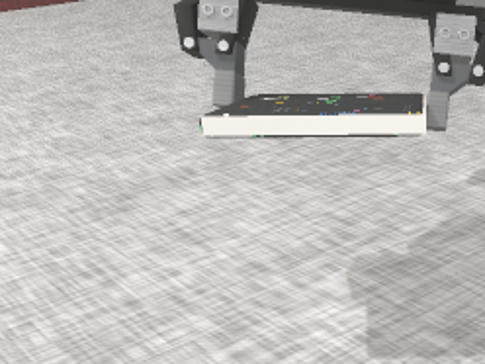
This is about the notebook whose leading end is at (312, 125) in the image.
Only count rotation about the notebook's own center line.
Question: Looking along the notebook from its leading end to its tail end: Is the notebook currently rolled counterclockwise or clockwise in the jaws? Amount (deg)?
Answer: counterclockwise, 6°

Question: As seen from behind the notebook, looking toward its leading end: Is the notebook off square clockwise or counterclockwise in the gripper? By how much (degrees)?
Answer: clockwise, 6°

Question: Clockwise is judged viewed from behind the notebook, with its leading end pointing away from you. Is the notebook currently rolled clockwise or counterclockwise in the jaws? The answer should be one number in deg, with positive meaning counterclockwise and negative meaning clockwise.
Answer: -6

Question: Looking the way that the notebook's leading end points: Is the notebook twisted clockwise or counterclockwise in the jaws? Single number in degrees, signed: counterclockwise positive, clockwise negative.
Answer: -6
